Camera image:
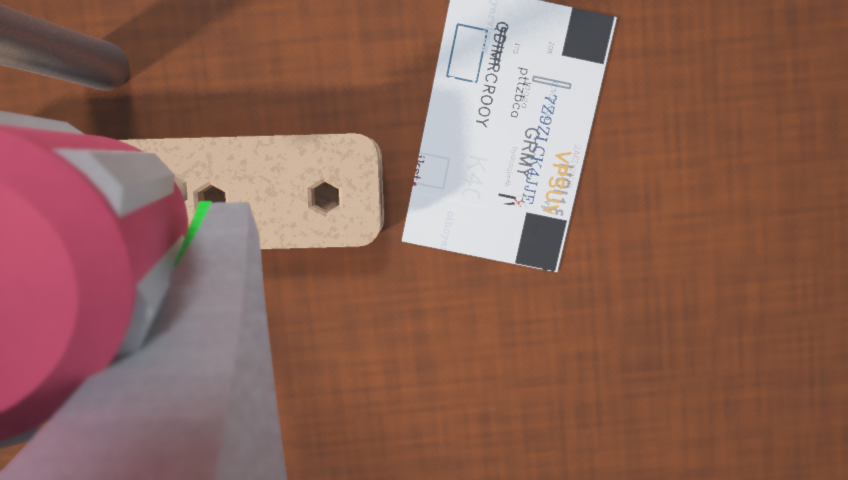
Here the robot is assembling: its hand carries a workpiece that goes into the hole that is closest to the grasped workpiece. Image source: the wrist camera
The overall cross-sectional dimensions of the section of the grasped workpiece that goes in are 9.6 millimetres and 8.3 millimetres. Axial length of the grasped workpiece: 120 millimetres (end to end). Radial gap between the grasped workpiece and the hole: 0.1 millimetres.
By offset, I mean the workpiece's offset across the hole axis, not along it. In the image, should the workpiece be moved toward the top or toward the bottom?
Bottom

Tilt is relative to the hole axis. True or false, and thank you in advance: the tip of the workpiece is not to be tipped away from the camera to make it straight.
True

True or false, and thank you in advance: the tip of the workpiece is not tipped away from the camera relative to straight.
False

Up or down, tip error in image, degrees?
Up 3°

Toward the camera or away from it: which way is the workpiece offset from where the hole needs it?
Away

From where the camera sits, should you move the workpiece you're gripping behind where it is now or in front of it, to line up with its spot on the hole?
In front
